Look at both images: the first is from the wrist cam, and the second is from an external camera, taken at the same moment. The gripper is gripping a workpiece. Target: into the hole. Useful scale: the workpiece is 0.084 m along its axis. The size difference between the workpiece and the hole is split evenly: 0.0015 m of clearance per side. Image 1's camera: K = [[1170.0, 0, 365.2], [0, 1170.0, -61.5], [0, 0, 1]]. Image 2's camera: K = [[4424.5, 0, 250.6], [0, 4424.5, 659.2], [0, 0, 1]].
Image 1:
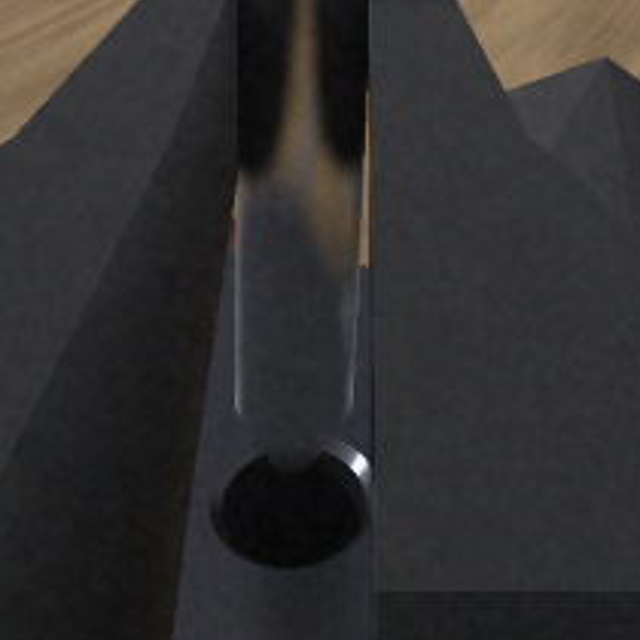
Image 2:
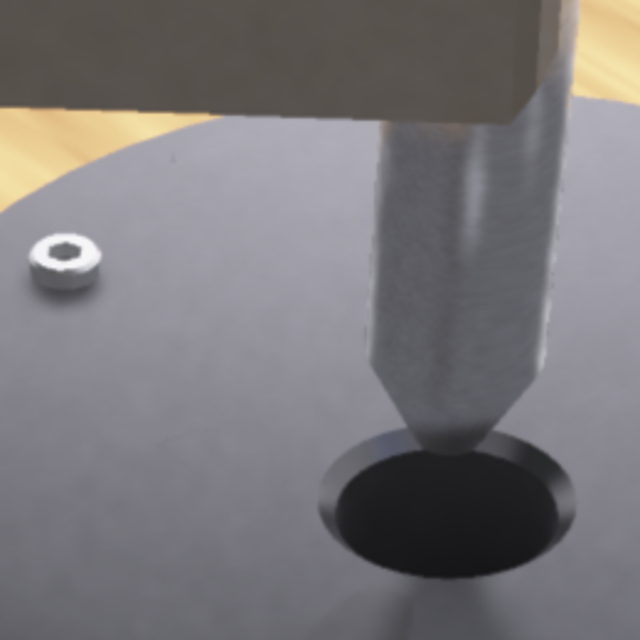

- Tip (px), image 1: [292, 455]
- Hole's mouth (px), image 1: [293, 495]
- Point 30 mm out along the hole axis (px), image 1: [282, 221]
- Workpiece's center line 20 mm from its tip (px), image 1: [297, 263]
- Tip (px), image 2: [447, 432]
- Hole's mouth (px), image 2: [446, 499]
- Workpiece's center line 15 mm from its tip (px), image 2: [465, 227]
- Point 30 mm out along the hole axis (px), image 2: [457, 62]
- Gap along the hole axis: 5 mm
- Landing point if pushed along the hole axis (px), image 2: [446, 500]
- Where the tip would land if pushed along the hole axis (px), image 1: [294, 496]
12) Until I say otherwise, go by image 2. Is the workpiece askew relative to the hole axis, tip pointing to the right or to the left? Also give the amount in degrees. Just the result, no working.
3° left
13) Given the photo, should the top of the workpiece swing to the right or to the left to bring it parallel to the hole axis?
Left
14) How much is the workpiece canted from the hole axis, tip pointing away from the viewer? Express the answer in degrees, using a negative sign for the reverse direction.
+4
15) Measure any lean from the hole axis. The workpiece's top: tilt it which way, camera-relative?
Away from the camera.
